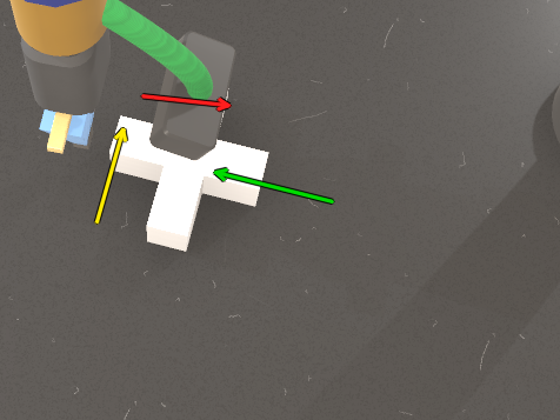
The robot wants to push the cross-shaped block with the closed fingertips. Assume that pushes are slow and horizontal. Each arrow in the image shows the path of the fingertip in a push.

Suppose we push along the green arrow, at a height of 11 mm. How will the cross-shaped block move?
It slides along with almost no turn.

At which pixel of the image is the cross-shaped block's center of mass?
(188, 161)

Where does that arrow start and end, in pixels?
From (332, 201) to (216, 172)
